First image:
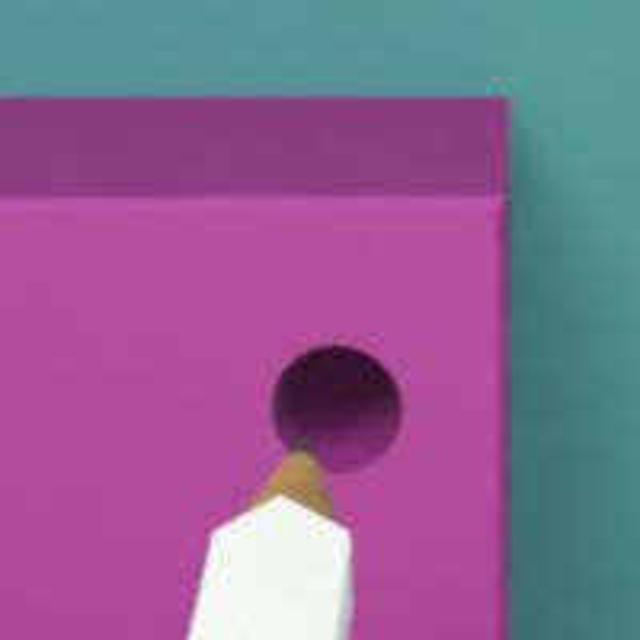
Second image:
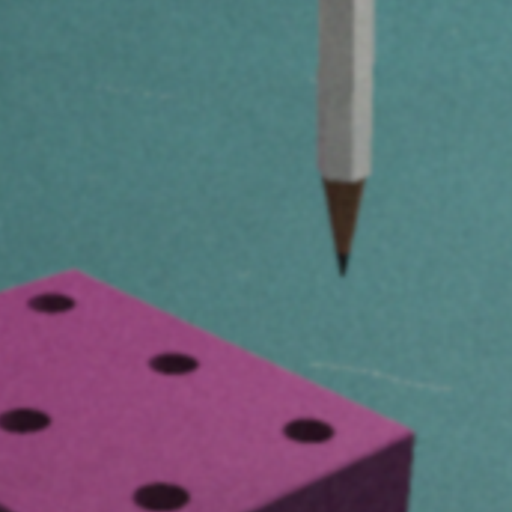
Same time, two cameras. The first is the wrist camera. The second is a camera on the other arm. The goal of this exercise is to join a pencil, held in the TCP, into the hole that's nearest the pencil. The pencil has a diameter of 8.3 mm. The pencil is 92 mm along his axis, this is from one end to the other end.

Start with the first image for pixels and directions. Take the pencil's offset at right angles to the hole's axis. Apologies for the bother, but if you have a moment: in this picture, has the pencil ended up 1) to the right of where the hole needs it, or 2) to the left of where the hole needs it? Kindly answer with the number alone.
2
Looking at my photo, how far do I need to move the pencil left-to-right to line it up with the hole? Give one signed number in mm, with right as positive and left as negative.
+1.5 mm
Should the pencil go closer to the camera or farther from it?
Farther
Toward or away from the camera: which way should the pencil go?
Away from the camera
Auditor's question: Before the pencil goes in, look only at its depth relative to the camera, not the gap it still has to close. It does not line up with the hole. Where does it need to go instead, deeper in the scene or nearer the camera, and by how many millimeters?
Deeper in the scene, 5.7 mm
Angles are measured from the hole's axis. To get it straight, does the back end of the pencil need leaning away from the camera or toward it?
Toward the camera
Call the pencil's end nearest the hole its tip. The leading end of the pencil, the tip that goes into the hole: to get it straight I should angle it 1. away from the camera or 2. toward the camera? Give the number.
1
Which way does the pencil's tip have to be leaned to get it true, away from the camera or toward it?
Away
